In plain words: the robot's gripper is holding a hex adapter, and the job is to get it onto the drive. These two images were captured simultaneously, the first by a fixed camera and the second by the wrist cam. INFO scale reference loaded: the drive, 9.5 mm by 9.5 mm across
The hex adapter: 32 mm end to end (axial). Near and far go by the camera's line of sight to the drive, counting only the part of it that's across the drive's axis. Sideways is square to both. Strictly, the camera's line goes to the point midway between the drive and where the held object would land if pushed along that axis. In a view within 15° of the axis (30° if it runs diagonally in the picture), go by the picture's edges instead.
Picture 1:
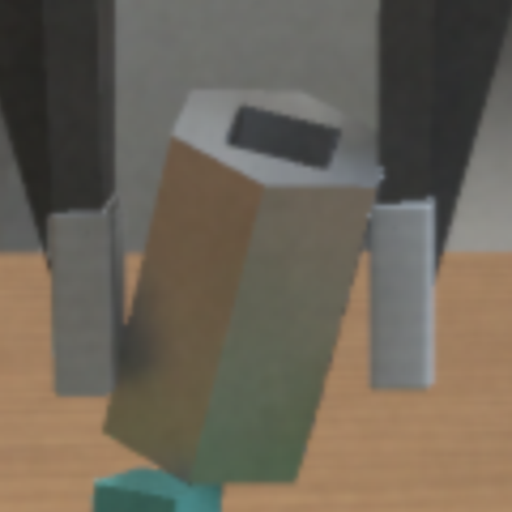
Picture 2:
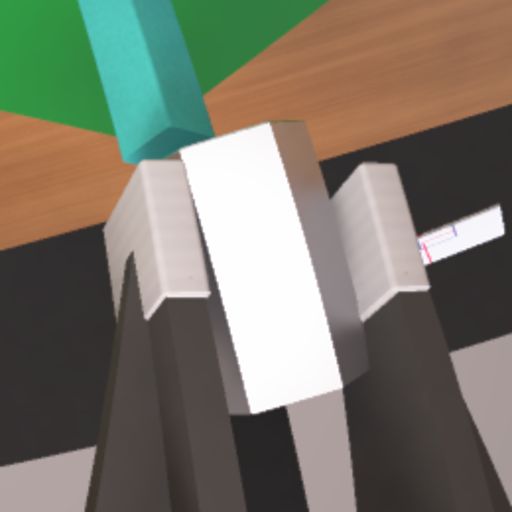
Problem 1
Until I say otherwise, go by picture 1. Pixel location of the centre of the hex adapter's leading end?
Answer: [207, 433]
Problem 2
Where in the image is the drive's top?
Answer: [159, 482]
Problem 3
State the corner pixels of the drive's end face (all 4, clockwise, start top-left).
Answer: [91, 482], [141, 466], [226, 482], [177, 499]
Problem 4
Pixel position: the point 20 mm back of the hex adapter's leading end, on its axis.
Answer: [254, 250]
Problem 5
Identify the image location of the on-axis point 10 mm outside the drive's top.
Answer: [167, 379]
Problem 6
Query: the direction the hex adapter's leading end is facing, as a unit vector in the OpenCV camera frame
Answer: [-0.14, 0.80, 0.59]
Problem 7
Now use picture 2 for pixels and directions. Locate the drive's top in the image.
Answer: [169, 149]
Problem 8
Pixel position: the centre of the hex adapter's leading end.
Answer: [222, 144]
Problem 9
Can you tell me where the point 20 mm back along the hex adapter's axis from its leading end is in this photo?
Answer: [267, 299]
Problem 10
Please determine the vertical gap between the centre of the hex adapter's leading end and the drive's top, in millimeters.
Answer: 3.6
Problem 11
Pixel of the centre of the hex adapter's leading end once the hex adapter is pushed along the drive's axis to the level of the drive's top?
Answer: [214, 120]
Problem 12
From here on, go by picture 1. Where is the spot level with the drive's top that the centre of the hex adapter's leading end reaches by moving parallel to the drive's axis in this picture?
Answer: [204, 469]
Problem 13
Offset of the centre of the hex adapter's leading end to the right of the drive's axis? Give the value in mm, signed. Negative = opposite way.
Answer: 4.3
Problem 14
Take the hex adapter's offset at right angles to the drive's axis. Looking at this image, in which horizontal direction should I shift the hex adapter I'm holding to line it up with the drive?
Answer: To the left.
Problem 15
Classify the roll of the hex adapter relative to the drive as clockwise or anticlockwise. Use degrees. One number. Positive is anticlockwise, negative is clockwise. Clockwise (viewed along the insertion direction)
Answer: 22
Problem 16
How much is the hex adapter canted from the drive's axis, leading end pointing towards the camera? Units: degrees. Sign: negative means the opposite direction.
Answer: -17
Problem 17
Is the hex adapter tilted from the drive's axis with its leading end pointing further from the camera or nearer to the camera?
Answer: further
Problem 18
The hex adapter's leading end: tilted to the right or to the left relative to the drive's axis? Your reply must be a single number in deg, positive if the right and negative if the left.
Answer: -8
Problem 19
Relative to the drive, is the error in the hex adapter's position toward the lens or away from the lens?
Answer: Away from the lens
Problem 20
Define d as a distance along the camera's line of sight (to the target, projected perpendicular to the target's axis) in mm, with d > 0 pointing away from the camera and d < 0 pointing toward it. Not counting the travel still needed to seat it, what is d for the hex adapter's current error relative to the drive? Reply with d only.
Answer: 6.9
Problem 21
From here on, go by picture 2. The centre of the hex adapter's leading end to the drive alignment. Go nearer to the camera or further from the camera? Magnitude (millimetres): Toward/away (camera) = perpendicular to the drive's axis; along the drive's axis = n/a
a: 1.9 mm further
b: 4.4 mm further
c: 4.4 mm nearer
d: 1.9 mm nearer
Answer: b
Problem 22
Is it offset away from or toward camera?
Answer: Toward
